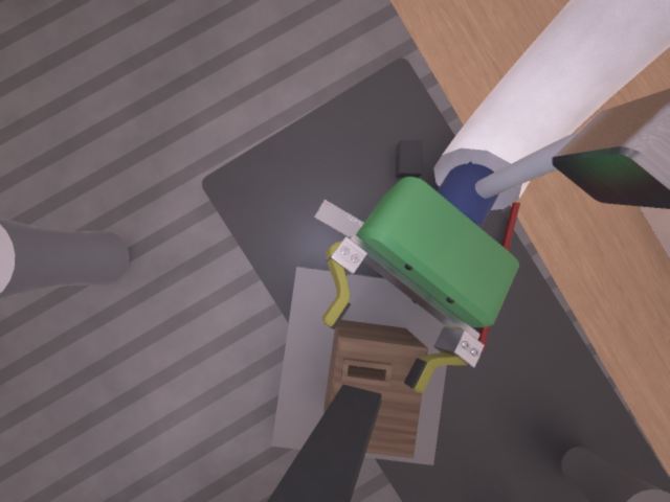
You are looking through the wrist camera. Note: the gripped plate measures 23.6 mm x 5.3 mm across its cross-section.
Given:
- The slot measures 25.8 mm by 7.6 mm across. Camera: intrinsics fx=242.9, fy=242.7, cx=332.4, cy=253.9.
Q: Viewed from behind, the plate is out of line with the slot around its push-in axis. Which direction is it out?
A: Counterclockwise
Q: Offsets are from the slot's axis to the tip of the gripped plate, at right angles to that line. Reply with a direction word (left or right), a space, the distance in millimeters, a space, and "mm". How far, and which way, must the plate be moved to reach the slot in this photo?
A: right 6.7 mm
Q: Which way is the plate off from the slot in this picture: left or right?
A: left
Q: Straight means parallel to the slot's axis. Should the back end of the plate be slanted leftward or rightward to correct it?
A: It should be slanted rightward.
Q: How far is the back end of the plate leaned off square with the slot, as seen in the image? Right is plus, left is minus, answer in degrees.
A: -22°
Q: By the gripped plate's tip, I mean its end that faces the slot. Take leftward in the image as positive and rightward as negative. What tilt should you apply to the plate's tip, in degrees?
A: 22°
